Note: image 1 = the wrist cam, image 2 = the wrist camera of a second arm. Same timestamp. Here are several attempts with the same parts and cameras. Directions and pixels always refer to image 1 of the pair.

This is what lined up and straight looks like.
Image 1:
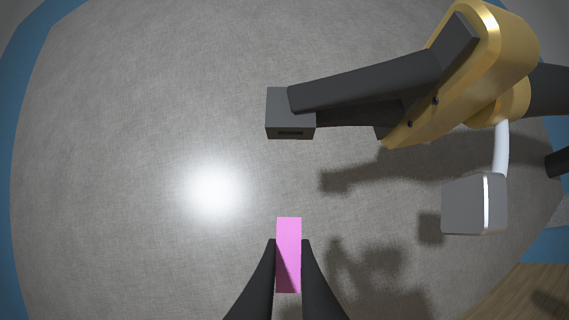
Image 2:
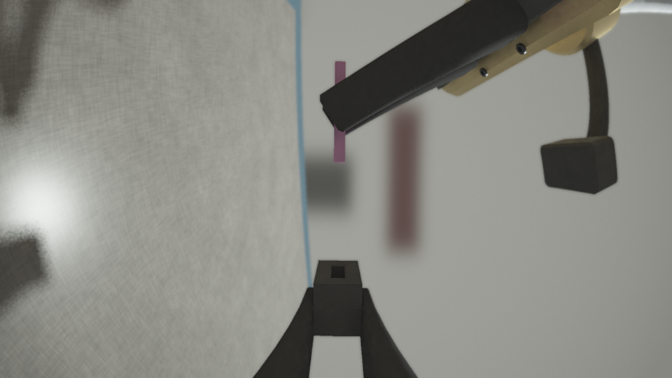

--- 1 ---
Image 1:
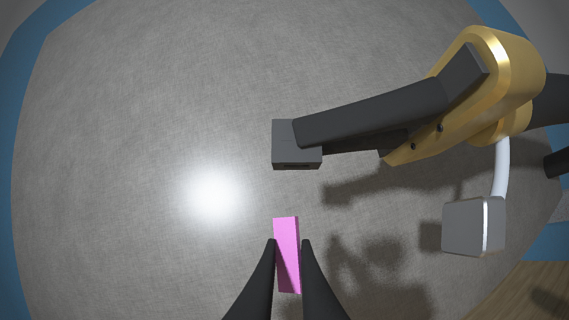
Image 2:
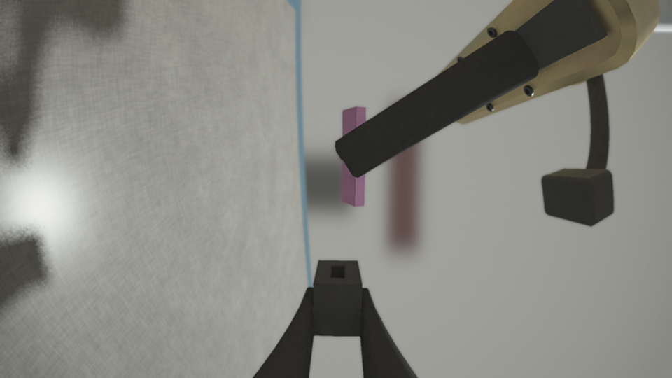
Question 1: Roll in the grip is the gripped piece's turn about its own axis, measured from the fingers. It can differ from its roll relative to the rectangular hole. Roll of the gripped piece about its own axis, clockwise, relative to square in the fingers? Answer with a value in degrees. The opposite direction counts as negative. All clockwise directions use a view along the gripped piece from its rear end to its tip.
-26
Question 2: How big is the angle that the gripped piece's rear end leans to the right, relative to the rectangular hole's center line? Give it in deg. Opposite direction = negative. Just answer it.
+4
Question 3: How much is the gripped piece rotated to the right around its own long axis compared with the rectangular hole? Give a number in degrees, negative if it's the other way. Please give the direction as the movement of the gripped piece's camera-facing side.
-26
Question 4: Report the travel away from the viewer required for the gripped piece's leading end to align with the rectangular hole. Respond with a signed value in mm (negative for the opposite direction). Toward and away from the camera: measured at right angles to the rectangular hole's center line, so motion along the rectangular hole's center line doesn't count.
+5.6
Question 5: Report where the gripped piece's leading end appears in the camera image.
(285, 217)
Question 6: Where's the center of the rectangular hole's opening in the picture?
(296, 166)

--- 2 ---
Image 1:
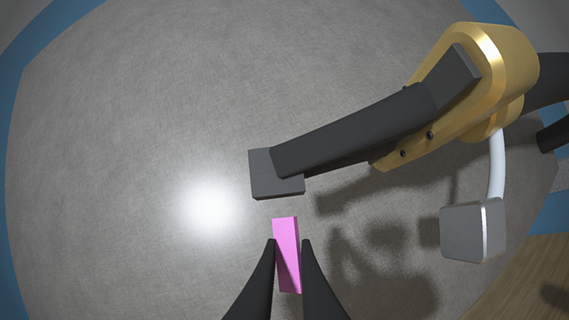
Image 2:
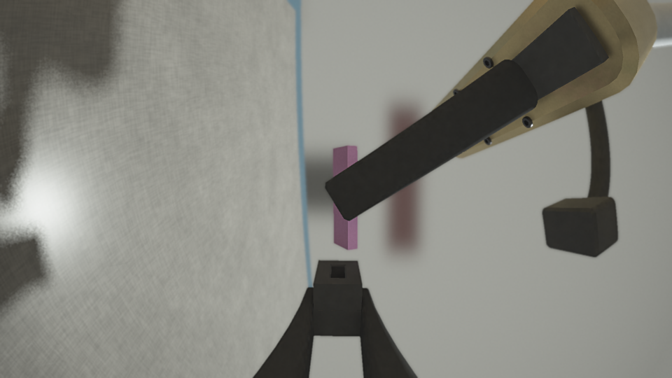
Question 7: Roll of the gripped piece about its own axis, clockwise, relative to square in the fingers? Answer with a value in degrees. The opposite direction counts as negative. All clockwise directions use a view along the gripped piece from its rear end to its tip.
-27
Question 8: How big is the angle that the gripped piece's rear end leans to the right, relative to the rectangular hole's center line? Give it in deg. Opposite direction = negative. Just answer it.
-2
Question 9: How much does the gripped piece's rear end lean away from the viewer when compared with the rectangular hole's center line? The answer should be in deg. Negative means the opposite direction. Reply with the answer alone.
+1
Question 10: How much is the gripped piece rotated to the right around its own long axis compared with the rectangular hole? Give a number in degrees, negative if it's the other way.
-28
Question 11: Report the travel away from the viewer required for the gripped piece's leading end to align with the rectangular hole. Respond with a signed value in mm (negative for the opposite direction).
+2.7
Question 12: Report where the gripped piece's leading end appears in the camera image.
(284, 217)
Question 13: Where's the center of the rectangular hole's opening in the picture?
(279, 196)

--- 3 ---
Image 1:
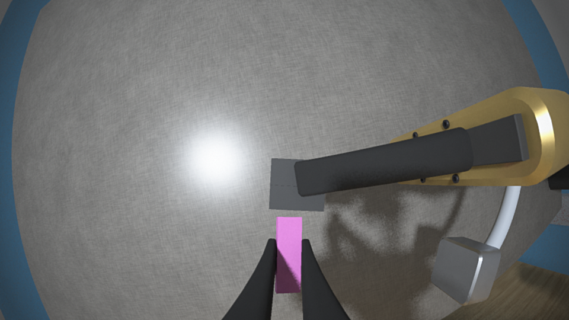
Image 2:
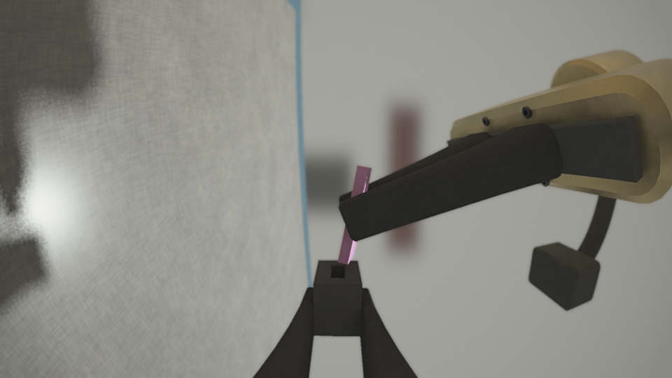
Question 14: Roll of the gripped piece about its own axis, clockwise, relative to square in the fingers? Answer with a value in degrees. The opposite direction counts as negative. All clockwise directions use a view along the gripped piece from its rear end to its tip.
+14
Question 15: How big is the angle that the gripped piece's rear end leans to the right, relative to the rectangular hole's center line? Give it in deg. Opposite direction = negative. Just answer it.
+2
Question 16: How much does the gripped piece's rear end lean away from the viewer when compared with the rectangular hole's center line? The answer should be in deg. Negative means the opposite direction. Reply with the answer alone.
-10
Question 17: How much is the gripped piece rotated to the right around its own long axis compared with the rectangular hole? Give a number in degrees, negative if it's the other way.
+14
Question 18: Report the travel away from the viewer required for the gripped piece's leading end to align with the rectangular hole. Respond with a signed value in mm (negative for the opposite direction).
+3.2
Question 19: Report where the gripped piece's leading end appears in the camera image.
(289, 217)
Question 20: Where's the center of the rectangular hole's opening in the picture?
(296, 208)

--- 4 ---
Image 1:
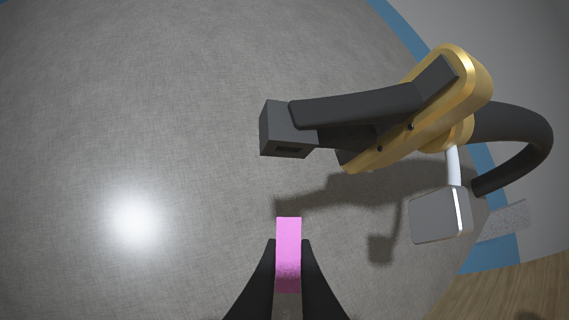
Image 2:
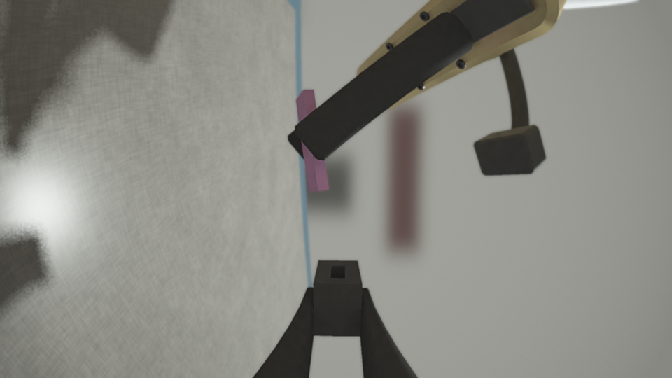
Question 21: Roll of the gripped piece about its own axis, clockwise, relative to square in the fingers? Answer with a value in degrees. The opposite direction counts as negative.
-3
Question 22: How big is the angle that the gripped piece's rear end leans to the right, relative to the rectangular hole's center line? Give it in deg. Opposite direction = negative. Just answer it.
-6
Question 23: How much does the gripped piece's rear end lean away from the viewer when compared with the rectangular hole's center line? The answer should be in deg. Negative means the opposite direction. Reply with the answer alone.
+8
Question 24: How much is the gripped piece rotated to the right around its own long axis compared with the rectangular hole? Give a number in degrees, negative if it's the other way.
-24
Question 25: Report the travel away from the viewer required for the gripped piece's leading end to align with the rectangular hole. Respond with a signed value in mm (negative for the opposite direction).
-7.4
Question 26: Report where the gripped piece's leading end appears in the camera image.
(289, 217)
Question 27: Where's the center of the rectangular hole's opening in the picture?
(288, 150)
